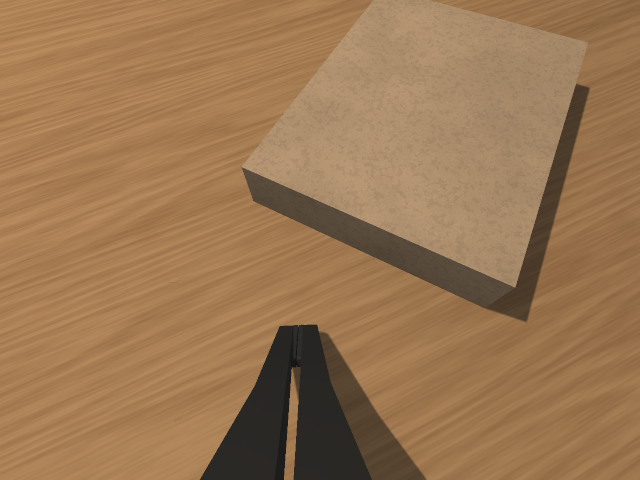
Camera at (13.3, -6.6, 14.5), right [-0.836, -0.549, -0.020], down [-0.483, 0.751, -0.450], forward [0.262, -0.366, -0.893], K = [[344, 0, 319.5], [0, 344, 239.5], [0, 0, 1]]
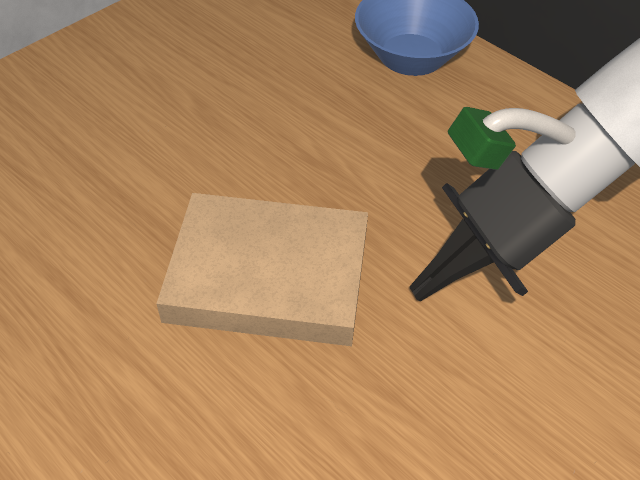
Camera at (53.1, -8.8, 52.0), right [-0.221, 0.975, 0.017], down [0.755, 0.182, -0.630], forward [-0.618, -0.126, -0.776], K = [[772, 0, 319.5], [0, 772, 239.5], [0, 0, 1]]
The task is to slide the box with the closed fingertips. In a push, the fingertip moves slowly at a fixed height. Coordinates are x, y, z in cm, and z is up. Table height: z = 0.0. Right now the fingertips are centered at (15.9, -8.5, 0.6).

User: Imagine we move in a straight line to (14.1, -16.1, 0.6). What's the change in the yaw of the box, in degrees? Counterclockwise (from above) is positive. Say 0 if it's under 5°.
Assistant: 11
